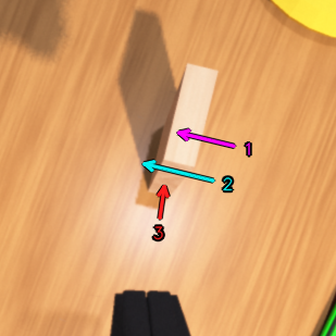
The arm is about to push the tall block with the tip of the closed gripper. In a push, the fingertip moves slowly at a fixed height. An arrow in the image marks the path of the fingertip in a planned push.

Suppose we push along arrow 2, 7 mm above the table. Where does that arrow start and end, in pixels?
From (212, 180) to (144, 164)

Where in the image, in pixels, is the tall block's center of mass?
(176, 142)

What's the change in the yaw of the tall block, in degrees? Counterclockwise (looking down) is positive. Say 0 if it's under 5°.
-67
